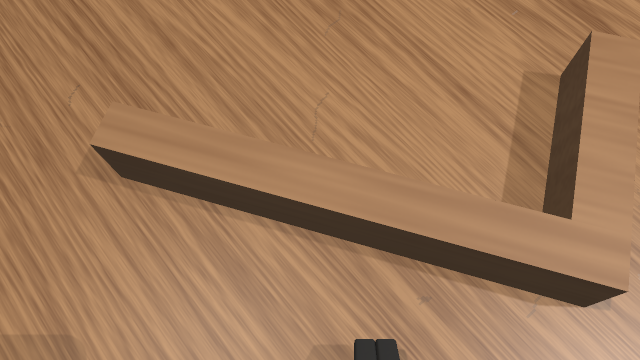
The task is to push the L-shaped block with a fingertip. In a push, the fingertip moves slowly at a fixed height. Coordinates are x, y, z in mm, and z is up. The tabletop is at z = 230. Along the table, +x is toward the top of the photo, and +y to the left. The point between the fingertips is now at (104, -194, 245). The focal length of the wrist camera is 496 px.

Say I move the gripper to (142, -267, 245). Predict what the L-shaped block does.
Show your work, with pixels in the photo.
The push goes from (374, 348) to (627, 203).
In the photo, it goes mostly right.
The center of mass is at (420, 183). Projected to the push's height, it's at (422, 179).
The push's line passes below the center of mass.
Pushing right, below the center of mass, turns it counterclockwise.
Answer: It slides, and turns counterclockwise by about 15° (seen from above).

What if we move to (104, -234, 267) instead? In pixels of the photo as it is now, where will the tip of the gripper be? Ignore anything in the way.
(571, 338)

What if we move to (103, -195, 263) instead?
(388, 343)

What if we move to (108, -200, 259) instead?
(405, 322)
